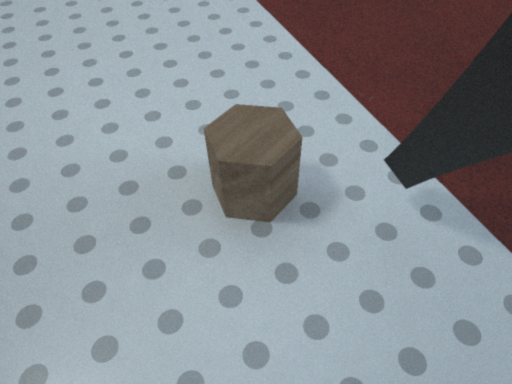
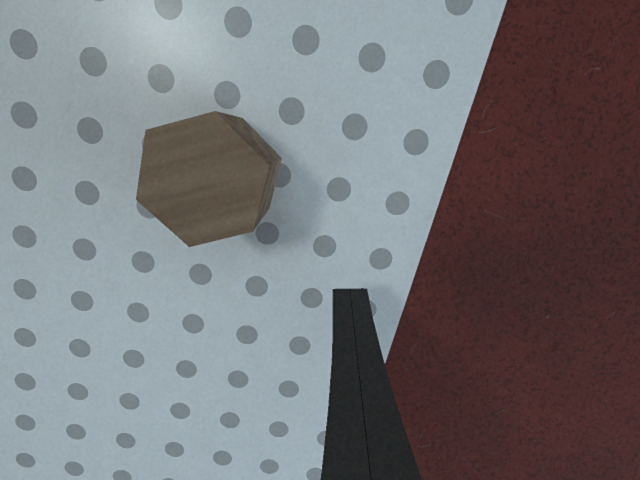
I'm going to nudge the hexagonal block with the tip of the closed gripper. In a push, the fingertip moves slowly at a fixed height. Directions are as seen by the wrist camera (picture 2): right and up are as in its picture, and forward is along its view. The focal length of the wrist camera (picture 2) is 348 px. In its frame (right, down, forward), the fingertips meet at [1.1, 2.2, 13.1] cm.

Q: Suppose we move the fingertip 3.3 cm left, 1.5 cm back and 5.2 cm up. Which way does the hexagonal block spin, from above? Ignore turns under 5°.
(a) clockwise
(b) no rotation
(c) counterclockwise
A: c
